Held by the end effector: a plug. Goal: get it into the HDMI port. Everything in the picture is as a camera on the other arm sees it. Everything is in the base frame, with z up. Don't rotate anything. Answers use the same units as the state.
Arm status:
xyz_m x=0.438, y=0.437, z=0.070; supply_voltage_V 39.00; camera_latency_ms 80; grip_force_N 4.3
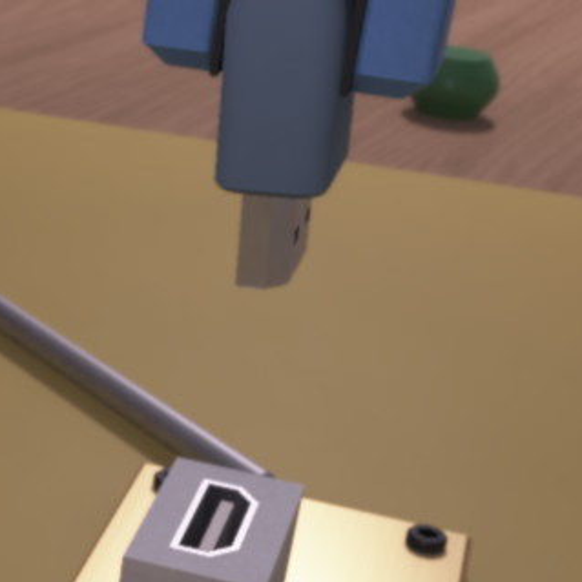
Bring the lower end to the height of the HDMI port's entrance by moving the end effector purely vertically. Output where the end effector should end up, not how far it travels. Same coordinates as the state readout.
x=0.438, y=0.437, z=0.043
